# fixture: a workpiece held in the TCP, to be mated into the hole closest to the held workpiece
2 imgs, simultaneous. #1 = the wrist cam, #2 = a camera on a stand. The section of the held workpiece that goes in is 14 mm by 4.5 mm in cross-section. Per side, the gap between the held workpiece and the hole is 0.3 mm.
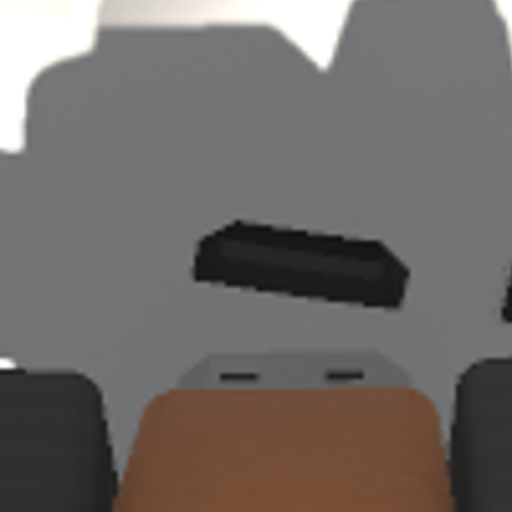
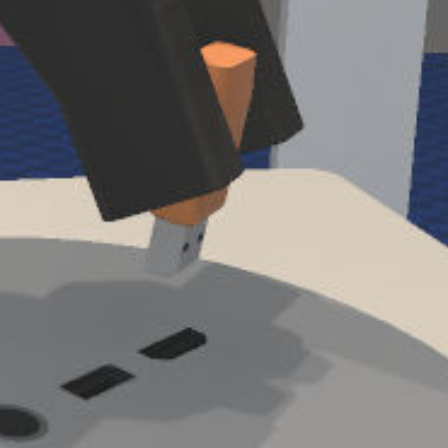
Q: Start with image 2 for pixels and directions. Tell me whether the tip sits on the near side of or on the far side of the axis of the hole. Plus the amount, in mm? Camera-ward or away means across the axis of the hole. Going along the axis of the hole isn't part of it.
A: 1.8 mm to the far side
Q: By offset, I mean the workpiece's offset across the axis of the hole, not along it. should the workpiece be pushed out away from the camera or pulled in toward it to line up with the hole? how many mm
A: pulled in toward the camera, 1.8 mm
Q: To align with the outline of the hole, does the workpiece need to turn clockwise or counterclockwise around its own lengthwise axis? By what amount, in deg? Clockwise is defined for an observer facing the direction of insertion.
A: 12° clockwise
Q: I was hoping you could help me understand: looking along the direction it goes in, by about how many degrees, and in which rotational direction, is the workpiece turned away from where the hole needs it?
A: 12° counterclockwise
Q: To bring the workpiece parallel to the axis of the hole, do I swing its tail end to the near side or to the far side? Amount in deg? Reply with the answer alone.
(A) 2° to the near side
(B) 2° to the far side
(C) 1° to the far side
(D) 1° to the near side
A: A
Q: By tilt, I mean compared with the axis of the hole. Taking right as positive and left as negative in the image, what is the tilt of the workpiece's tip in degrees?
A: -2°
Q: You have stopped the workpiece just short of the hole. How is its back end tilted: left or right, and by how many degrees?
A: Right, 2°
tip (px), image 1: (294, 381)
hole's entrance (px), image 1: (302, 264)
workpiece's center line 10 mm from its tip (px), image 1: (290, 450)
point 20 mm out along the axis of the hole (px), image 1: (310, 385)
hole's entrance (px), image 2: (176, 345)
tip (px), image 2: (173, 263)
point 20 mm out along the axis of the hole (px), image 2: (199, 227)
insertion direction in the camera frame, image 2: [-0.16, 0.91, 0.39]
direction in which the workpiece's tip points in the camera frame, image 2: [-0.20, 0.91, 0.36]
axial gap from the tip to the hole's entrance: 12.7 mm
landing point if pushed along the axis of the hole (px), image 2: (159, 337)
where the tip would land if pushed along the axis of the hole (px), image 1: (291, 305)
